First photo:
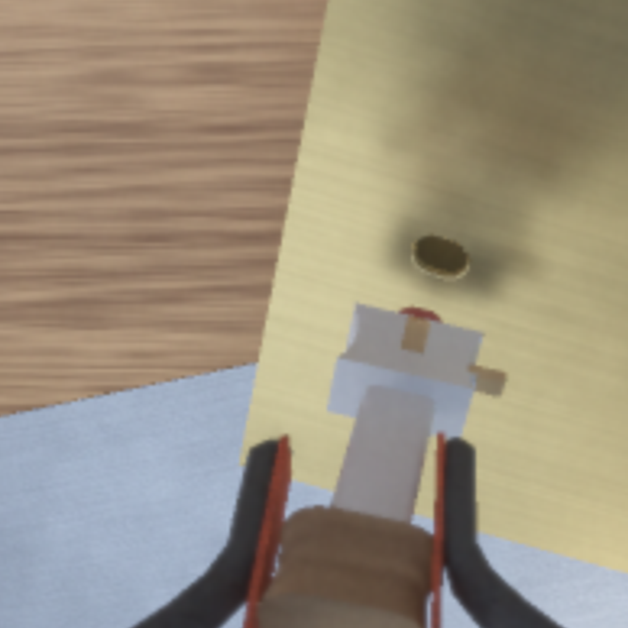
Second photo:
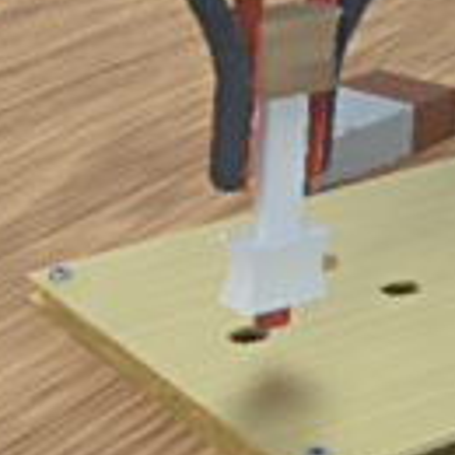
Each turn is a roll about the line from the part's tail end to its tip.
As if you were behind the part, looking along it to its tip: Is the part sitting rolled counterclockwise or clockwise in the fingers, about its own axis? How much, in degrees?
12 deg clockwise
